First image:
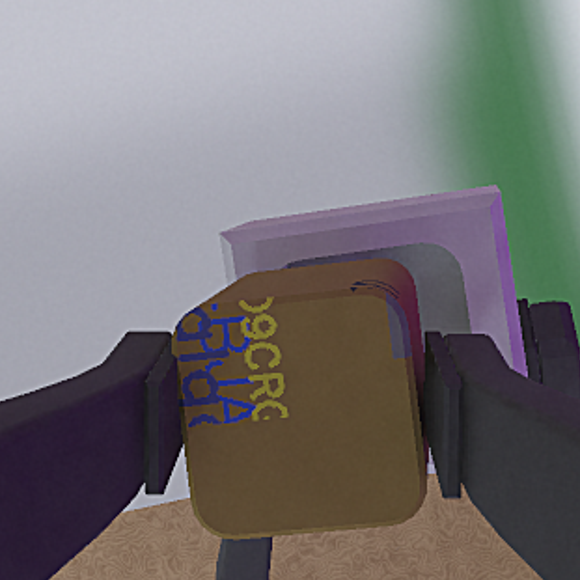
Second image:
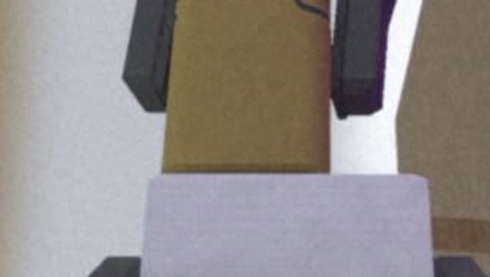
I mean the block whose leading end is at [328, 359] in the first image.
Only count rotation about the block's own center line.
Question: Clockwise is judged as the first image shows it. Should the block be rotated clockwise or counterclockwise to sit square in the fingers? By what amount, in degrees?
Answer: 7 degrees clockwise
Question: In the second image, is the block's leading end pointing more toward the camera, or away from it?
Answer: Toward
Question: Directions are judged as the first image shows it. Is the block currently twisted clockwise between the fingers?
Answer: No
